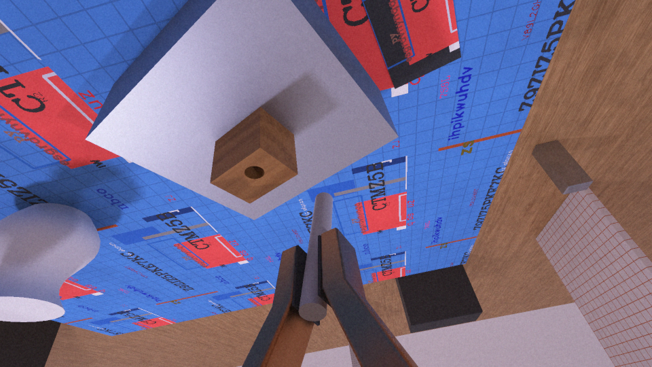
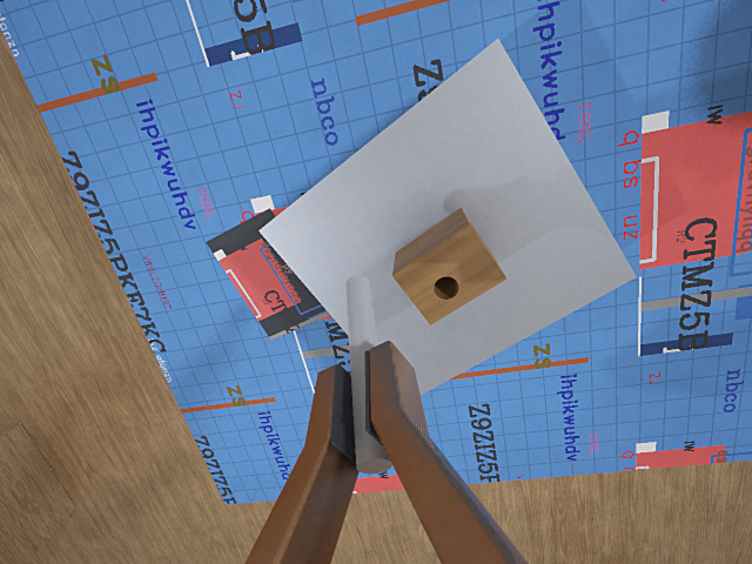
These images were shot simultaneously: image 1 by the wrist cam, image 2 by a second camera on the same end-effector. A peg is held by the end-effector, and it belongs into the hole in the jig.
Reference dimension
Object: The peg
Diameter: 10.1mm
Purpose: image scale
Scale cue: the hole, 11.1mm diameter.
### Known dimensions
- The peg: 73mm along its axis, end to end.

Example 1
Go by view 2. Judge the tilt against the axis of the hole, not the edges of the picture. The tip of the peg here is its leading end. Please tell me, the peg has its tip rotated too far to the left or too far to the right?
Too far to the left.
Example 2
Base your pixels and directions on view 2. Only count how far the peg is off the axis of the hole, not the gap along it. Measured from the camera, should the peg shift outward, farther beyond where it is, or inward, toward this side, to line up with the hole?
Outward
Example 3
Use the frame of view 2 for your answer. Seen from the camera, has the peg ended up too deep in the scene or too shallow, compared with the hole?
Too shallow
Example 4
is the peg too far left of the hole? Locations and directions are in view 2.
yes
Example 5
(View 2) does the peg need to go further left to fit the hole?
no
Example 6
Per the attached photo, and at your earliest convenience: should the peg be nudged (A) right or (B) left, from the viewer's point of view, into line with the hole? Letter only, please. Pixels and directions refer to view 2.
A
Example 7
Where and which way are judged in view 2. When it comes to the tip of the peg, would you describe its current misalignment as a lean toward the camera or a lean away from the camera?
Toward
